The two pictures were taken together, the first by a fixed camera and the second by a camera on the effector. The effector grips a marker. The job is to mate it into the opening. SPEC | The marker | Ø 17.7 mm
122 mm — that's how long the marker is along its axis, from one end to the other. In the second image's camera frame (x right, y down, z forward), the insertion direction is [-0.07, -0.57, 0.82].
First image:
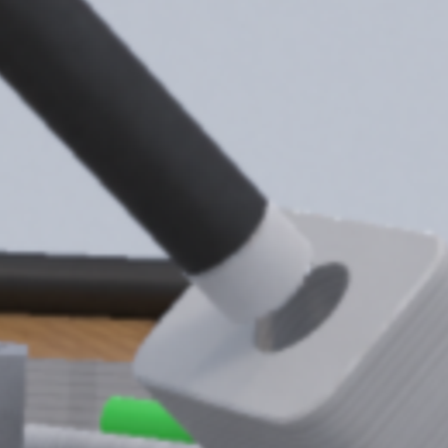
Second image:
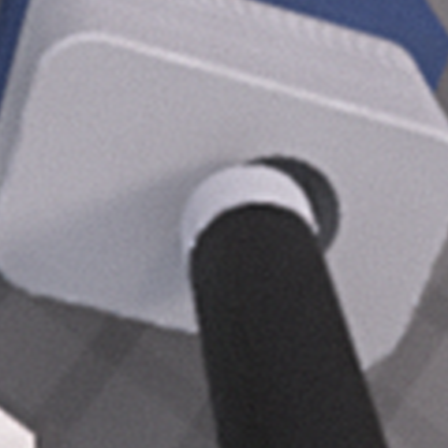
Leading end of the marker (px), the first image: (272, 286)
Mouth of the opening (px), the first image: (301, 307)
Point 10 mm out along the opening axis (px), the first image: (261, 264)
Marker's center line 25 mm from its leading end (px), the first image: (172, 178)
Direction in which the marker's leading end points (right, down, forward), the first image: [0.65, 0.68, 0.34]
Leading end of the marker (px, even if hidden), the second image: (245, 223)
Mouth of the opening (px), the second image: (272, 220)
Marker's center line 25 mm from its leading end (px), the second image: (267, 310)
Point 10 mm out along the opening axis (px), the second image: (281, 252)
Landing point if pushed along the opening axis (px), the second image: (242, 210)
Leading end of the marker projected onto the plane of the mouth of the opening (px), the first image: (287, 303)
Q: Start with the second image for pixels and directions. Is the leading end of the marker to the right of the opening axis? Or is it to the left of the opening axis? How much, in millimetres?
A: 3.7 mm left
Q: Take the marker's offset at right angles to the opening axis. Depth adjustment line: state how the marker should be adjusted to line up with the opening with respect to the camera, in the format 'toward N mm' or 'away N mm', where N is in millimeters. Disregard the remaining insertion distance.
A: away 2.8 mm
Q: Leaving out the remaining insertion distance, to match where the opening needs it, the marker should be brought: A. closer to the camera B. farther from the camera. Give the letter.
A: B
